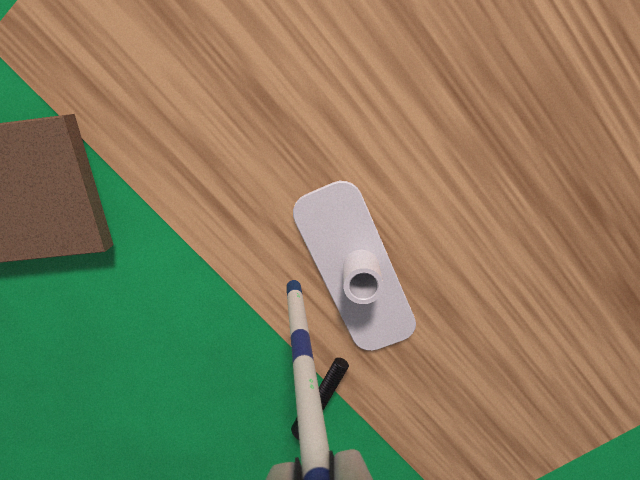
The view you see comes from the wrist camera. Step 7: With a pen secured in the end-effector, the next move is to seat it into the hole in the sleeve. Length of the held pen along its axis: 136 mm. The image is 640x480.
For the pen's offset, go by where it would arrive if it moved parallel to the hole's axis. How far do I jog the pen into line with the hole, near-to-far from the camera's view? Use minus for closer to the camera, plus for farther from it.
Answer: +9.1 mm
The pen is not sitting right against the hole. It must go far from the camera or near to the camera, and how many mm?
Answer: Far from the camera, by 9.1 mm.
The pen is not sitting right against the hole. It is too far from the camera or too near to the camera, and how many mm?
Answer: Too near to the camera, by 9.1 mm.
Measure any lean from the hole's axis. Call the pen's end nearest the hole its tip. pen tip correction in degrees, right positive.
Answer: 8
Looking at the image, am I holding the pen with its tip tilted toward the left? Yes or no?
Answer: Yes
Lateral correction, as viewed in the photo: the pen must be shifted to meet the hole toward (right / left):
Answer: Right
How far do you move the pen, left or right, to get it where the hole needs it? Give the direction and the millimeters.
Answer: 34.8 mm right
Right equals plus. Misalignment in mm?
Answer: -34.8 mm
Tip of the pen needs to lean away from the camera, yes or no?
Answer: No
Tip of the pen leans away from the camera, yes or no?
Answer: Yes
